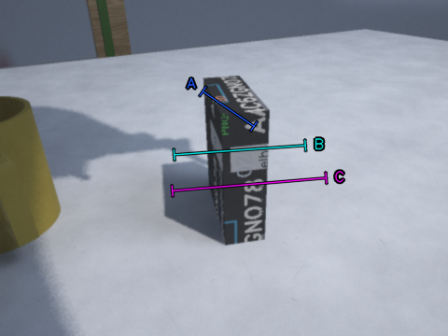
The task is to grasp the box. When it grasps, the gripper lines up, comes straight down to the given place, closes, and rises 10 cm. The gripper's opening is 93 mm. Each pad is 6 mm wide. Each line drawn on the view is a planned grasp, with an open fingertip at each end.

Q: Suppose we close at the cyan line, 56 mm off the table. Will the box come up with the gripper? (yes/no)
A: yes
